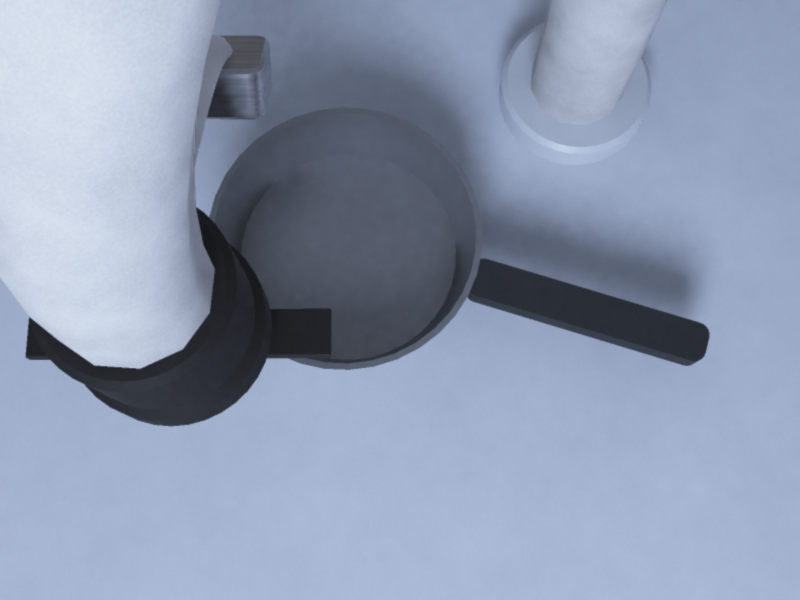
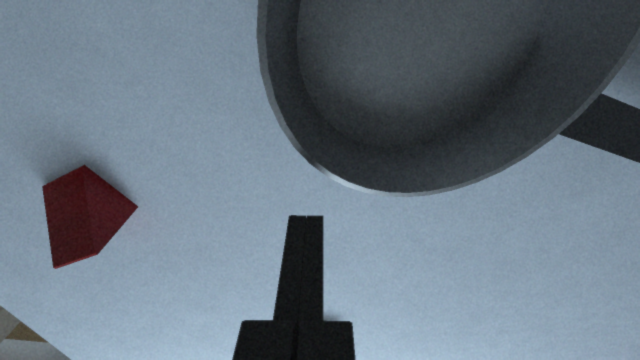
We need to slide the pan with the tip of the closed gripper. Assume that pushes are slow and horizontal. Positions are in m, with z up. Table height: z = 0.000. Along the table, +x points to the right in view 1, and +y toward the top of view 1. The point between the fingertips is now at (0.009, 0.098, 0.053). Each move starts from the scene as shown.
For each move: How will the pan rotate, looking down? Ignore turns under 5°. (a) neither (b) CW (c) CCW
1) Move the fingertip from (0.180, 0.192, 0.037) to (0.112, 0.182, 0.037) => a
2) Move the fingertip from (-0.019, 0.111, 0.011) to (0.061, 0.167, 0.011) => a
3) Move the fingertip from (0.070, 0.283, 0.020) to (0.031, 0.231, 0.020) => c
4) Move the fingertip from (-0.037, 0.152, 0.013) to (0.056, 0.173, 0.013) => a
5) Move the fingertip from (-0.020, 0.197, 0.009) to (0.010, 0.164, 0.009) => c
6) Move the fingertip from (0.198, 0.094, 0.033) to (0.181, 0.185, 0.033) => c
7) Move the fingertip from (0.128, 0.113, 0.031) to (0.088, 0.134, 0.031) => b
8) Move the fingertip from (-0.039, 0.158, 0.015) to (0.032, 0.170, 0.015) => a
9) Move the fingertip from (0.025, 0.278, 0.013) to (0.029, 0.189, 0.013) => c
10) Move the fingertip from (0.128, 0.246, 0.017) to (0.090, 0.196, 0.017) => a
